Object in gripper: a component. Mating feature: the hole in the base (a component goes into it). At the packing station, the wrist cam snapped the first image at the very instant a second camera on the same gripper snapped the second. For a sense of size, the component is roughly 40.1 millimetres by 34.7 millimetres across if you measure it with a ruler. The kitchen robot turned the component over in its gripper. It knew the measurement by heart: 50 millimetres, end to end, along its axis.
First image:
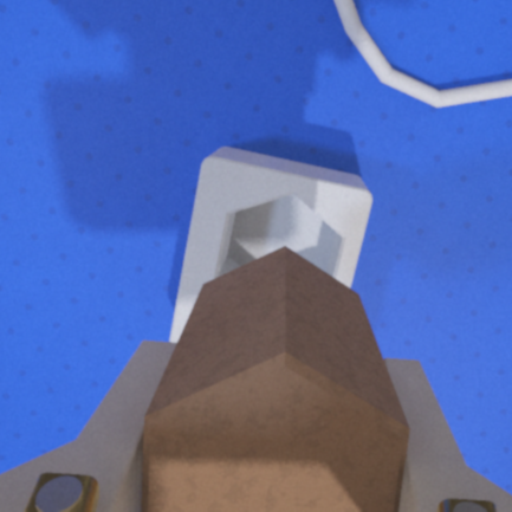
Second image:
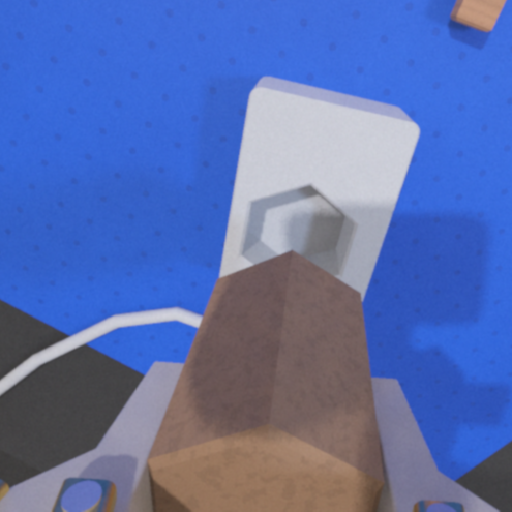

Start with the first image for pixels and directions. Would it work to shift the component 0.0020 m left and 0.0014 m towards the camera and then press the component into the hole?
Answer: No. Turn the component 8° clockwise, as seen from its tail end. Then make that move, and push it straight in.
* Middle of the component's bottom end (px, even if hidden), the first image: (278, 328)
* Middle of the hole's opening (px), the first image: (279, 257)
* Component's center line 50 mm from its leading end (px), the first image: (273, 495)
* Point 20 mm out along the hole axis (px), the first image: (276, 281)
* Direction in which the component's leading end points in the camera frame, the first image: [-0.05, -0.18, 0.98]
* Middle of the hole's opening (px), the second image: (297, 241)
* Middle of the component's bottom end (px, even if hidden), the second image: (286, 316)
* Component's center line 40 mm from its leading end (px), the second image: (268, 459)
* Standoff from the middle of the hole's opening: 0.0450 m
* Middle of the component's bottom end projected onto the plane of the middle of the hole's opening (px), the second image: (291, 236)
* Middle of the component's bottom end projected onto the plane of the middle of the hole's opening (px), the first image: (285, 262)
